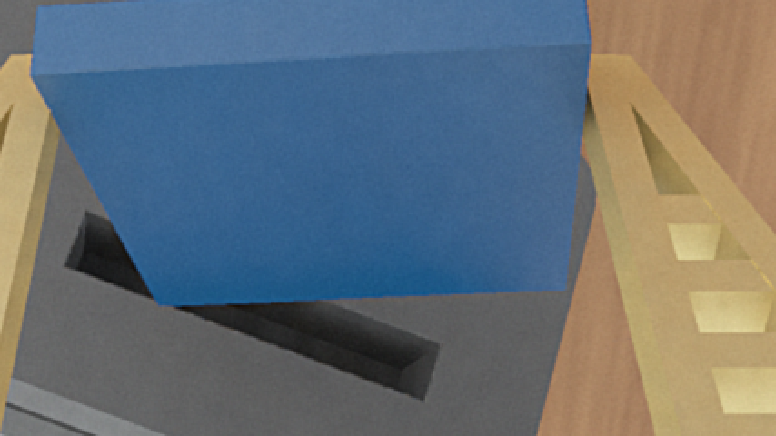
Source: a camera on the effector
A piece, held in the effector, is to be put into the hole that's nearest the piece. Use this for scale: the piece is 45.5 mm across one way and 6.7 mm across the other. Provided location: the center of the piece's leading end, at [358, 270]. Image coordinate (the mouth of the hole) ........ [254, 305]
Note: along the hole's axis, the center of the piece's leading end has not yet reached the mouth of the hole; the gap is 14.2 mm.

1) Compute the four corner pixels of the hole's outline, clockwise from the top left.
[87, 210], [441, 343], [424, 401], [64, 266]
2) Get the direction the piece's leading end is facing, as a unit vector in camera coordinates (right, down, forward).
[0.12, 0.53, 0.84]
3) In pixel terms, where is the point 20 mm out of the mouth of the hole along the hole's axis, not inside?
[278, 270]
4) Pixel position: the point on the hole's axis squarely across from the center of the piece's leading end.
[271, 281]
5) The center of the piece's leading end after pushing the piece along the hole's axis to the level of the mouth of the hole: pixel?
[336, 295]
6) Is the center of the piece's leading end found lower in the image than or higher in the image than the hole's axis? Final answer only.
Higher
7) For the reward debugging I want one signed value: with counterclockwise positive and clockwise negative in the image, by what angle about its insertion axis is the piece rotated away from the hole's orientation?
18°
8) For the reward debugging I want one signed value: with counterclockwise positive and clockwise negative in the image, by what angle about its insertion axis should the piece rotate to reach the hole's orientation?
-18°
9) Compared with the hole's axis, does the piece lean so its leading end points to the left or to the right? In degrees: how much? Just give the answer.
Right, 16°
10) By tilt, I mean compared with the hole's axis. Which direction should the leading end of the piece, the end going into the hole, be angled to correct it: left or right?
left
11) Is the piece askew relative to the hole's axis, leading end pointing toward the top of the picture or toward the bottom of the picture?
Down
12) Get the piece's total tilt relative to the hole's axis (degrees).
18°
